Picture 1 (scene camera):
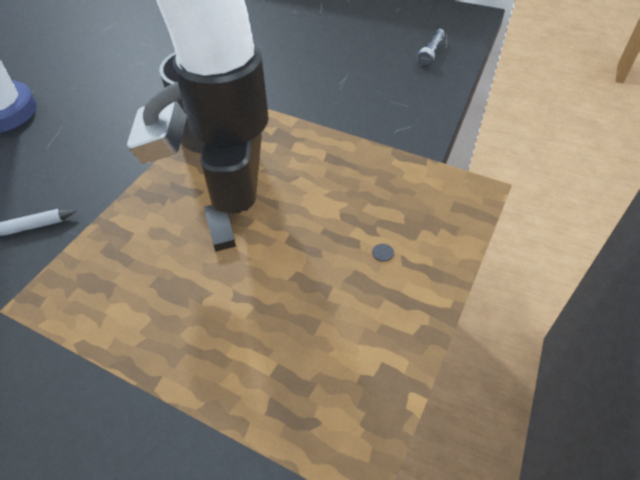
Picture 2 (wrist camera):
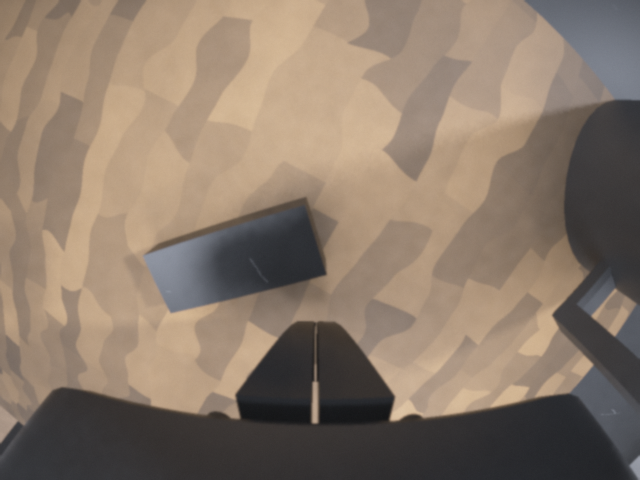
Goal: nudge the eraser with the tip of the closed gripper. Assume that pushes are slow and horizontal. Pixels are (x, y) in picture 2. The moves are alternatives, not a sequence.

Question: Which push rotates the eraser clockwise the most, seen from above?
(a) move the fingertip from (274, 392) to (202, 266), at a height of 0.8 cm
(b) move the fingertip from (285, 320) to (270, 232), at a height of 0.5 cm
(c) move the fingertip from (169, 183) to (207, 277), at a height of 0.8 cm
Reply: (a)

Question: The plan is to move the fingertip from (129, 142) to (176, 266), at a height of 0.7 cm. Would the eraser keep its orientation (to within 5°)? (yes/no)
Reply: no

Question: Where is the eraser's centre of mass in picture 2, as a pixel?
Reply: (233, 258)

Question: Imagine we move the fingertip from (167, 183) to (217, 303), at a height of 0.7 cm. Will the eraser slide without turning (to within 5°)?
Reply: No

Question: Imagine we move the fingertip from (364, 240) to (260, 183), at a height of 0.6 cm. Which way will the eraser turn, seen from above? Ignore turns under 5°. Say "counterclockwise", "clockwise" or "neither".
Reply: counterclockwise

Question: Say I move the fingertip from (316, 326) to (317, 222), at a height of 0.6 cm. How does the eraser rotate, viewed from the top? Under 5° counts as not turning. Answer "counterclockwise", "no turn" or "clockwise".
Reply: counterclockwise
